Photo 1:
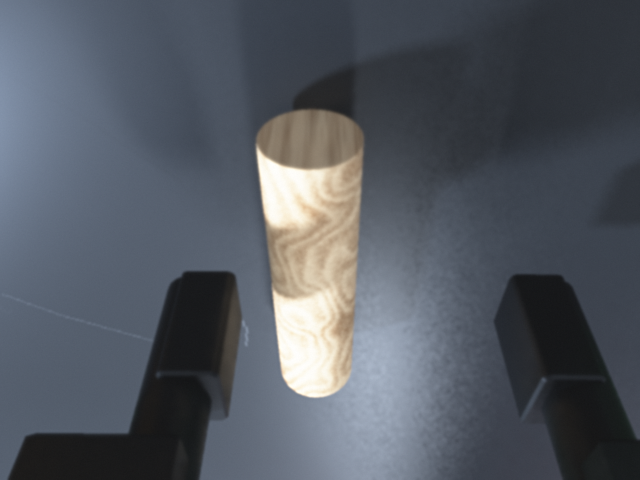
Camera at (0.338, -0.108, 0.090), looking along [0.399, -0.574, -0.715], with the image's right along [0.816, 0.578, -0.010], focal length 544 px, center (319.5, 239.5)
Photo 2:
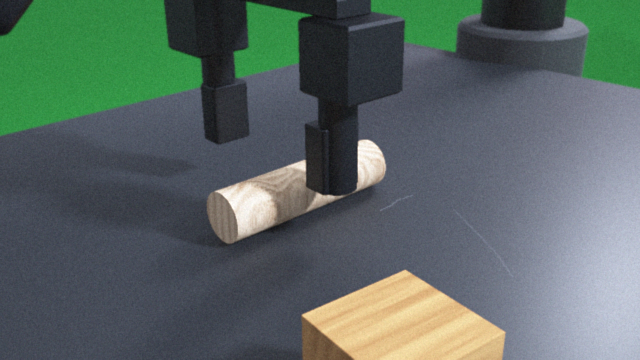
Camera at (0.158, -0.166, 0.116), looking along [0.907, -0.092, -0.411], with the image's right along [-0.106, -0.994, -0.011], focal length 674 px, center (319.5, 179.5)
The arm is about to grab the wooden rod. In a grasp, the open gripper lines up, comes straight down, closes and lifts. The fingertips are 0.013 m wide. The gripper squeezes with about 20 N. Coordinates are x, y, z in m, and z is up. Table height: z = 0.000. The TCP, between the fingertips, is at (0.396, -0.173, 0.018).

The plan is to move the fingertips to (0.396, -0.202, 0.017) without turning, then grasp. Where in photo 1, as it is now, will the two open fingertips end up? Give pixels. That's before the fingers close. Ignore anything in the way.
(181, 353) and (407, 355)

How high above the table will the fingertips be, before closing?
0.017 m

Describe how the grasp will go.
It slips out as the fingers close.
